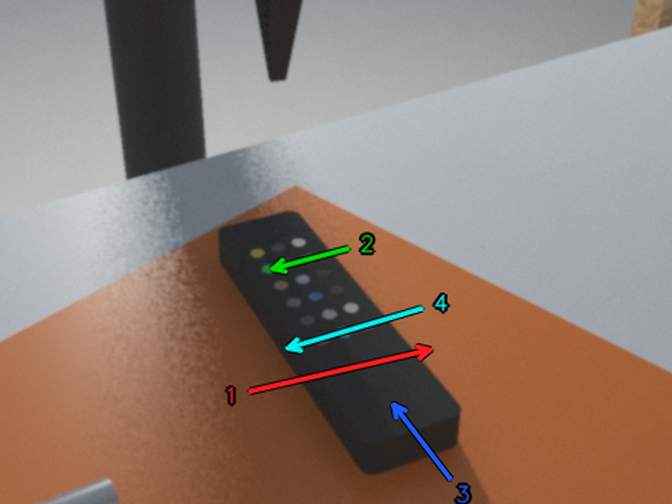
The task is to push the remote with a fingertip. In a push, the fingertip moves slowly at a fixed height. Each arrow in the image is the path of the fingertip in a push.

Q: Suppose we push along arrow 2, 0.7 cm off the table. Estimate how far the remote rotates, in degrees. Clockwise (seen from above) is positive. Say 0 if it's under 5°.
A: -17
